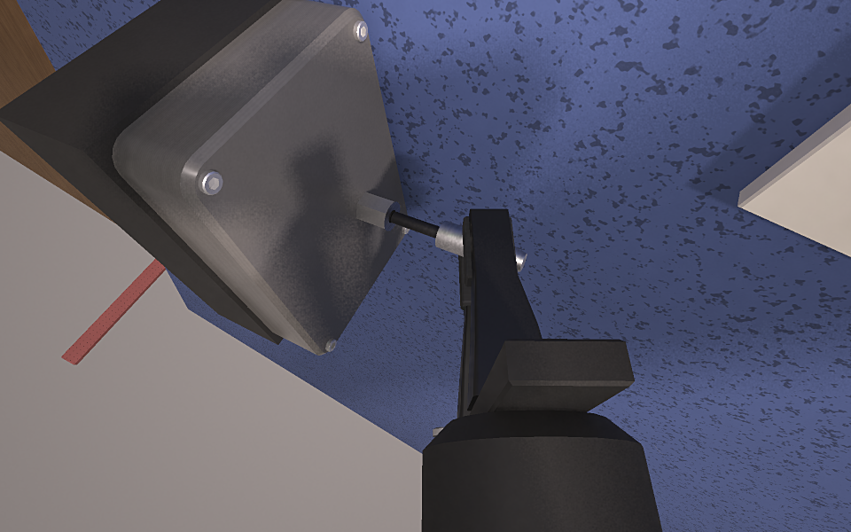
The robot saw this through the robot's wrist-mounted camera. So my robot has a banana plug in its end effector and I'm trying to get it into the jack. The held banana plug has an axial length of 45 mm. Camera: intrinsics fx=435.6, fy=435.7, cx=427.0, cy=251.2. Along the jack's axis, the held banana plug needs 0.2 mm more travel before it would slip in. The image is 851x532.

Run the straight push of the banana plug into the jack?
Yes. It's lined up and straight, so slide it straight in.
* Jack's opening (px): (392,216)
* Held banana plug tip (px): (392,216)
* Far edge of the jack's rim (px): (394,217)
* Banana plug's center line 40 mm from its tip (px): (507,257)
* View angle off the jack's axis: 65 degrees
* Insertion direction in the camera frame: [-0.89, -0.33, 0.33]
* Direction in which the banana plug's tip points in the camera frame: [-0.89, -0.33, 0.33]
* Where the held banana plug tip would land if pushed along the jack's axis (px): (392,216)
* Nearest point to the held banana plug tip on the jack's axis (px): (392,216)
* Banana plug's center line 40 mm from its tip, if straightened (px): (507,257)
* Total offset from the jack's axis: 0.0 mm
